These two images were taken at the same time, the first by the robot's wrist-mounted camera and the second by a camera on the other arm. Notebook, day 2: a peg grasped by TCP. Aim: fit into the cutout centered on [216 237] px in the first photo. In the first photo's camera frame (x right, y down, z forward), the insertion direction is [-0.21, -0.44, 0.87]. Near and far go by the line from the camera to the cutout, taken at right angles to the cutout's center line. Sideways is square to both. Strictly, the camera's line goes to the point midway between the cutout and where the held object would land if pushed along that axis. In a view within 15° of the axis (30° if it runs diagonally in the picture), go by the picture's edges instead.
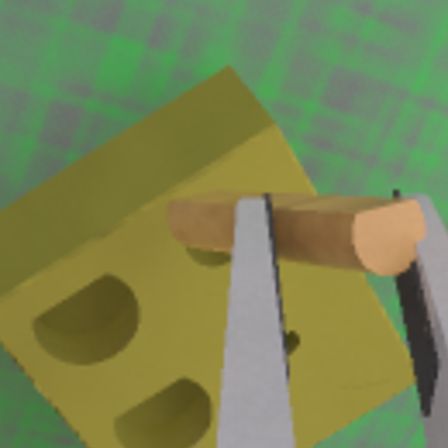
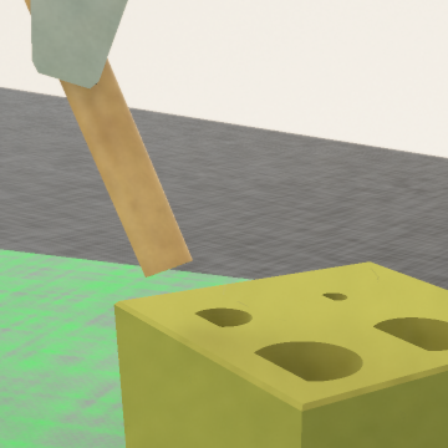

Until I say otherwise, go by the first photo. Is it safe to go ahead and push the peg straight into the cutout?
No. Tilt the peg's back end 22° to the left and 13° away from the viewer, pivoting on its tip. Roll it 27° anticlockwise, as seen from its back end. Shift the peg 1 mm to the right and 10 mm away from the viewer. Then slide it straight in.

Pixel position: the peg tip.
(196, 214)

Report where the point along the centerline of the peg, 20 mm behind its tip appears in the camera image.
(265, 220)

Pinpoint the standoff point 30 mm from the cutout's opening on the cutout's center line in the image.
(268, 338)

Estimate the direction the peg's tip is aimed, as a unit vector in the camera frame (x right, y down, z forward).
[-0.43, -0.06, 0.90]

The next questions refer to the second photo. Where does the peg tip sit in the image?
(163, 271)

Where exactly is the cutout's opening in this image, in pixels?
(222, 317)

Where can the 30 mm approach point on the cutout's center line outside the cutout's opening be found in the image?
(216, 129)

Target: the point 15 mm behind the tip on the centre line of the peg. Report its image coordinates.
(122, 176)

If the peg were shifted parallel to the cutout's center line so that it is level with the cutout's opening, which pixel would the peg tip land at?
(166, 327)

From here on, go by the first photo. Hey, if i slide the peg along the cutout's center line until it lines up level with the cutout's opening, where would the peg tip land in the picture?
(183, 188)
